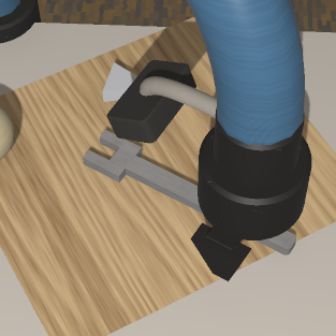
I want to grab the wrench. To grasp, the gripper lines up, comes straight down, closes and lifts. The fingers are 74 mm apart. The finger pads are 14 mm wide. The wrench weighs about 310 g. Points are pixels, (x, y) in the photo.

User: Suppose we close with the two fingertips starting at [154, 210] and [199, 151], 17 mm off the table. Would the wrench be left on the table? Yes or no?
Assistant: Yes
